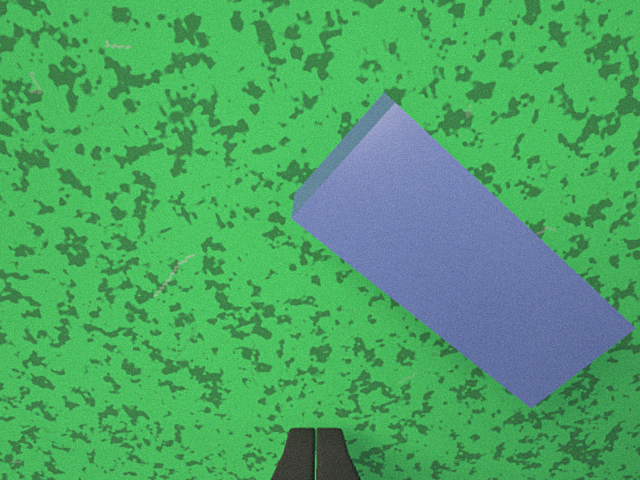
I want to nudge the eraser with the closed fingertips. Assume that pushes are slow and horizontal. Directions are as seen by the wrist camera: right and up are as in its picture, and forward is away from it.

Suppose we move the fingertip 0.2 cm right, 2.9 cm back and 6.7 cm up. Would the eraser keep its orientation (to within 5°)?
No
